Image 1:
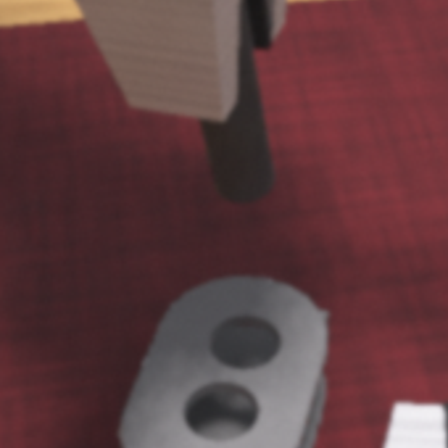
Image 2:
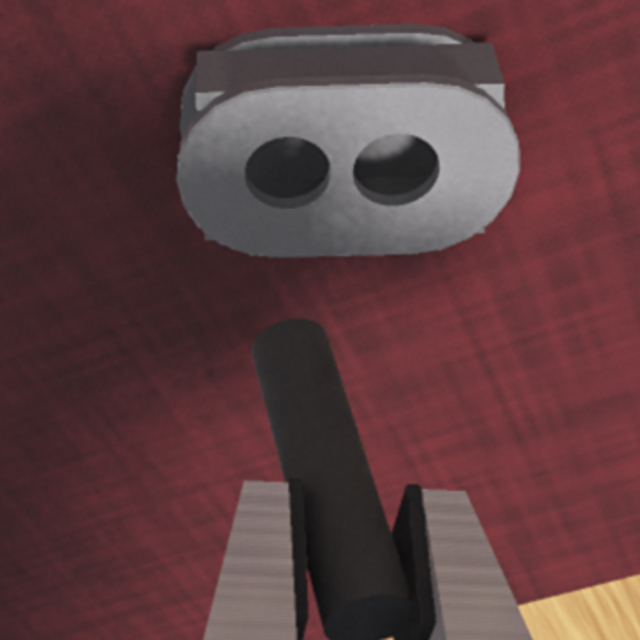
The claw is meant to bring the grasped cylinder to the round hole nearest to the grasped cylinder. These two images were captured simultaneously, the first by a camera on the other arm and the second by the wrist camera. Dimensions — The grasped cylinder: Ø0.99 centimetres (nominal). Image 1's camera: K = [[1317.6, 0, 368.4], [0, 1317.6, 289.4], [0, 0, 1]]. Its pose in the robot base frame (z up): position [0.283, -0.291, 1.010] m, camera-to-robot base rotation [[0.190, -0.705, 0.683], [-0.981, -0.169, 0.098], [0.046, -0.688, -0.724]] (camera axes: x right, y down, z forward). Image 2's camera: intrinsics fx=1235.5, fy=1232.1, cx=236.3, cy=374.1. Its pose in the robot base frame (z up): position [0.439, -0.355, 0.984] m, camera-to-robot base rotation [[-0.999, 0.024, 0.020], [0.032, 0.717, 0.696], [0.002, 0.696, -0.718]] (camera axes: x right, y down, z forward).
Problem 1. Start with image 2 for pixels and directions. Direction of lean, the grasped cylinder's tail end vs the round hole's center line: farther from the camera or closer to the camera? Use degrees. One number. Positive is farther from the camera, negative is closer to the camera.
+4
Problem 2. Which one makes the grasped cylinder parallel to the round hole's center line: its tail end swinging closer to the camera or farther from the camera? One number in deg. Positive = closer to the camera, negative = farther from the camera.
+4
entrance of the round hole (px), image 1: [245, 342]
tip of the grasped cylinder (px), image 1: [244, 179]
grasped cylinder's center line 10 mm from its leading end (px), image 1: [236, 137]
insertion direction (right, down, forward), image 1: [-0.05, 0.69, 0.72]
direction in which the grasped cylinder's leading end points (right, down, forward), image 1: [0.05, 0.57, 0.82]
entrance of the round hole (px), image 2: [287, 173]
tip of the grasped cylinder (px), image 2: [289, 346]
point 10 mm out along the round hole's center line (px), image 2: [290, 214]
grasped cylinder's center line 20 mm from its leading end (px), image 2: [325, 468]
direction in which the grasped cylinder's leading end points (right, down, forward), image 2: [-0.18, -0.73, 0.66]
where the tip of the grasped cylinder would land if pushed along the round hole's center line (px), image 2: [281, 171]
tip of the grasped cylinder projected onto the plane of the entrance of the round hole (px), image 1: [249, 338]
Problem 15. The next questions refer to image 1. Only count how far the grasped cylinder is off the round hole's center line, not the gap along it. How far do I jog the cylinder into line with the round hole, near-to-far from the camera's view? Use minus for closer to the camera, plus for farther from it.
-1 mm
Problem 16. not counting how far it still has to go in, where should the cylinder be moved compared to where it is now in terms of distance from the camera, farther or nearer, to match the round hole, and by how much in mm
nearer, 1 mm
